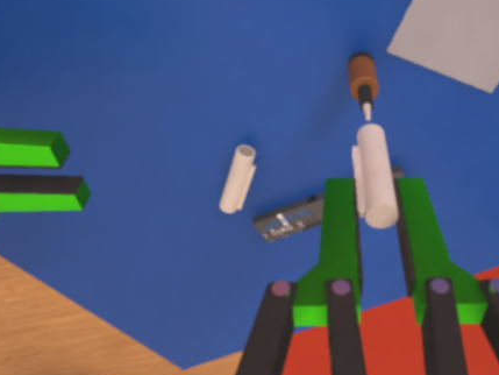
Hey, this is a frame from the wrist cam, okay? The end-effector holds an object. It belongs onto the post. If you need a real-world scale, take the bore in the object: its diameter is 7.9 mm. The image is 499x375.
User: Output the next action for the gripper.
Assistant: It's lined up and straight, so guide it straight on.

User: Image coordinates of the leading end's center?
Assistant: (370, 134)

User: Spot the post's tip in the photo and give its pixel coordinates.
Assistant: (368, 118)

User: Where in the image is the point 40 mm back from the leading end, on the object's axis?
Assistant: (380, 207)

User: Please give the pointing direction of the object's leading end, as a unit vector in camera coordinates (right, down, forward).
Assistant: [-0.03, -0.65, 0.76]

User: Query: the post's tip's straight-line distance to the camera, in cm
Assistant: 18.7 cm

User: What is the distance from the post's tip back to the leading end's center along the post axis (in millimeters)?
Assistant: 11.7 mm

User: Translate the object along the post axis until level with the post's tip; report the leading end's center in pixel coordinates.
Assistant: (368, 118)

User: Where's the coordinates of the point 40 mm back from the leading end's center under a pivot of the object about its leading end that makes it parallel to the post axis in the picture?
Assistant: (380, 207)
